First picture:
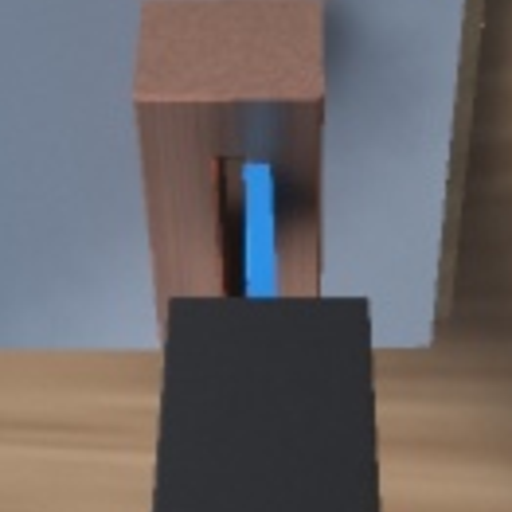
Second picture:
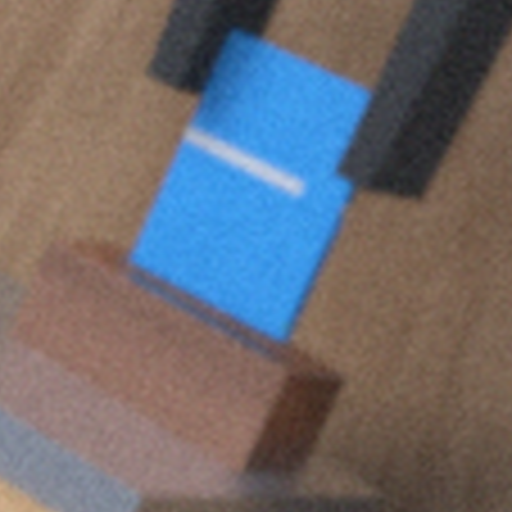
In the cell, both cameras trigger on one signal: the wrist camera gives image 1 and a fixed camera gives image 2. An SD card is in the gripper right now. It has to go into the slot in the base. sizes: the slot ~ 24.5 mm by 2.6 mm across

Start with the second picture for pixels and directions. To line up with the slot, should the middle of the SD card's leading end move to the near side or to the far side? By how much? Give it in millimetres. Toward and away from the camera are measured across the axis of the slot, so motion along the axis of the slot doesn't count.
near side, 2 mm
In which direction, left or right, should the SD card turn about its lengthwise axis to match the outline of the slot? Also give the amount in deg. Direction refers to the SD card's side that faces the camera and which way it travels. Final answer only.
right, 1°
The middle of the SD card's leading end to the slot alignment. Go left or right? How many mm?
left, 1 mm
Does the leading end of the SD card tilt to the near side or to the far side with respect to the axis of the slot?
near side
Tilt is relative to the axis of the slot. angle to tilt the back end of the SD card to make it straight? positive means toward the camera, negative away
+3°
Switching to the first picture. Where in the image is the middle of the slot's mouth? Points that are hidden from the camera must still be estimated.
x=236, y=269
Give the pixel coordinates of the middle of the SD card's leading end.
x=258, y=272
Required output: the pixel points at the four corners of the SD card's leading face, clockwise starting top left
x=244, y=163, x=269, y=162, x=270, y=366, x=248, y=367
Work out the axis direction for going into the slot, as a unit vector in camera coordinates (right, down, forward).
[0.01, -0.79, 0.62]
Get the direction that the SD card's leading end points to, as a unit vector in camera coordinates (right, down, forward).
[-0.03, -0.77, 0.64]
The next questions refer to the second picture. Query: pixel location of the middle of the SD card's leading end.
x=207, y=301
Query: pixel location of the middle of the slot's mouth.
x=198, y=305
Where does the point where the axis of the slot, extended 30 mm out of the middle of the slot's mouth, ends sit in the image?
x=298, y=85
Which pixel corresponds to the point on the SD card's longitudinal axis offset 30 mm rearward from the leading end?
x=307, y=80
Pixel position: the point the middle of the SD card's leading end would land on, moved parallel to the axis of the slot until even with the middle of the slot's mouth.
x=205, y=305
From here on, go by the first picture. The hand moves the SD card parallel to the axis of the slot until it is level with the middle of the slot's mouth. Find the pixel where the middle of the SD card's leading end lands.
x=258, y=268
